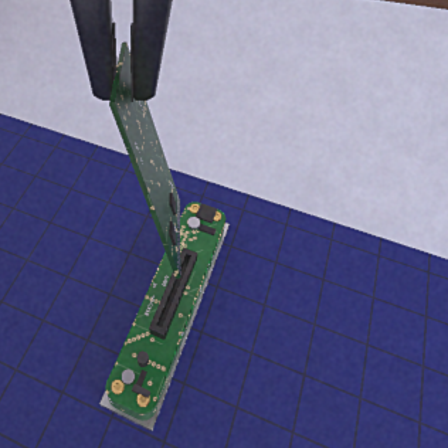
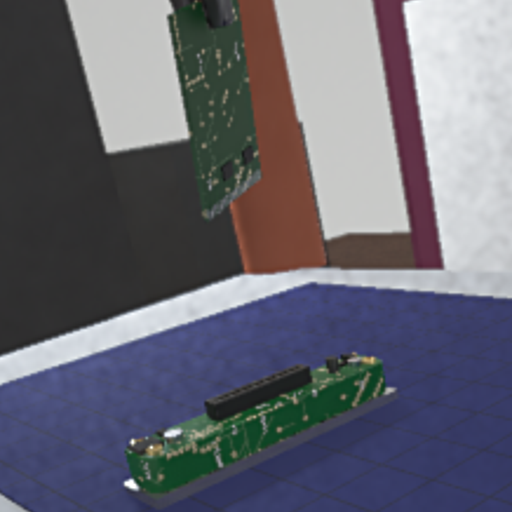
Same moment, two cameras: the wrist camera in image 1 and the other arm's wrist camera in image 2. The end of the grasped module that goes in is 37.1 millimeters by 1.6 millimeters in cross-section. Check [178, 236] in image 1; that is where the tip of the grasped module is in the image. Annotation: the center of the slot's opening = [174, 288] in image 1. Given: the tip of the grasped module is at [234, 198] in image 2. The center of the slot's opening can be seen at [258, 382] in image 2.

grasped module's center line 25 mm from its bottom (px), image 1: [159, 184]
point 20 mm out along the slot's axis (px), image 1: [175, 269]
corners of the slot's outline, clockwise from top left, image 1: [186, 253], [190, 255], [161, 326], [156, 324]
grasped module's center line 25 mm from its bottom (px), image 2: [224, 133]
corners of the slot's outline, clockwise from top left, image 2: [213, 399], [296, 366], [300, 367], [216, 400]
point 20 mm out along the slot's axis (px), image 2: [246, 332]
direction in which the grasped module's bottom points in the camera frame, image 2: [0.00, 0.79, 0.62]
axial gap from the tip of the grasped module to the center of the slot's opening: 67.8 mm
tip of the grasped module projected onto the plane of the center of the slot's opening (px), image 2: [273, 373]
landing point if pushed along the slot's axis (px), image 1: [173, 309]

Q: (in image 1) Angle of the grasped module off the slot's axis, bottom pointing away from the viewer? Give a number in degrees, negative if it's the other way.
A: -14.1

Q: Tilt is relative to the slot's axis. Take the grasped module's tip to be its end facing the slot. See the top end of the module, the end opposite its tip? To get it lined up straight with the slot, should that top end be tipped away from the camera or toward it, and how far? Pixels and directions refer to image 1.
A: Toward the camera, 14.1 degrees.

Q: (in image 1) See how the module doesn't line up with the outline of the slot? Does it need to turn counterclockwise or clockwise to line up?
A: clockwise

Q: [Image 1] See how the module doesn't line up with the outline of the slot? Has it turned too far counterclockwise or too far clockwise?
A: counterclockwise

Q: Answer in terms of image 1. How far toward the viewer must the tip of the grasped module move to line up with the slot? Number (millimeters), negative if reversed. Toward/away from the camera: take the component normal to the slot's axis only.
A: -9.9

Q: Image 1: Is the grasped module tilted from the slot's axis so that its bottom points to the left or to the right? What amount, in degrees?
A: 16.5° right

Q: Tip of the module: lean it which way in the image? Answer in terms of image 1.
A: Left

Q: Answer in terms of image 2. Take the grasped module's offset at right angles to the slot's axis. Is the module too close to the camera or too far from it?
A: Too far

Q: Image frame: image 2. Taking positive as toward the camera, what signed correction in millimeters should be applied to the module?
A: +7.5 mm
